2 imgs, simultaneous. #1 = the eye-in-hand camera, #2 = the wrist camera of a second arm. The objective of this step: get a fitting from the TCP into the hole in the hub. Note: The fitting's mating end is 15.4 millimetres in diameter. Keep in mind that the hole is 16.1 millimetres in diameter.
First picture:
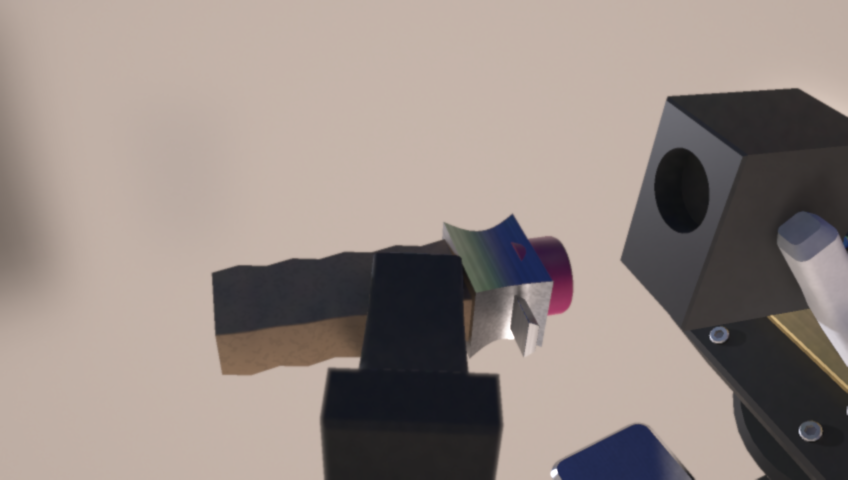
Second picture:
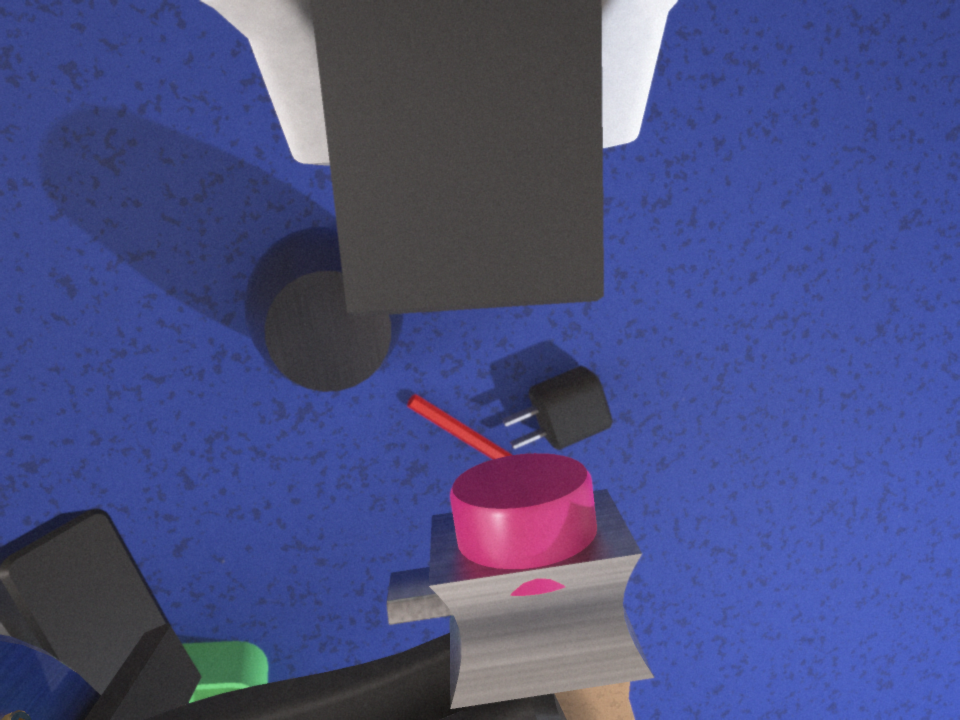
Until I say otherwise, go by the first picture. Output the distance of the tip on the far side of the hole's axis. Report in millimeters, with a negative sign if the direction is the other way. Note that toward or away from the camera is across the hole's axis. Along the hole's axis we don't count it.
14.1

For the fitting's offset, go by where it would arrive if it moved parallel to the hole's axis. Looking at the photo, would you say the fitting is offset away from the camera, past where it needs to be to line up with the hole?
Yes

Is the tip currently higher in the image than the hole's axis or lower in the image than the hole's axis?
lower

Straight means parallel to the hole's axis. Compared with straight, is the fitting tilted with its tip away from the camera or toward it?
It's tilted with its tip toward the camera.
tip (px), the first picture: [557, 274]
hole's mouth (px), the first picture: [680, 190]
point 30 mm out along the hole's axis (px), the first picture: [536, 206]
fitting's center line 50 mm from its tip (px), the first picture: [300, 310]
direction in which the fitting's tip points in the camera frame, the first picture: [0.97, -0.12, 0.22]
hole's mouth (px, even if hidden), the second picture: [474, 266]
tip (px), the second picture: [519, 478]
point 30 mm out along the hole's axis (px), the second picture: [488, 484]
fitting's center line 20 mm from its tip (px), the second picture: [541, 640]
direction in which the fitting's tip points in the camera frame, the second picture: [-0.14, -0.96, -0.23]
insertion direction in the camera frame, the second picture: [-0.06, -0.95, -0.30]
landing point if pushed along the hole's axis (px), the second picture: [510, 295]
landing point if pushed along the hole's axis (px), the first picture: [645, 261]
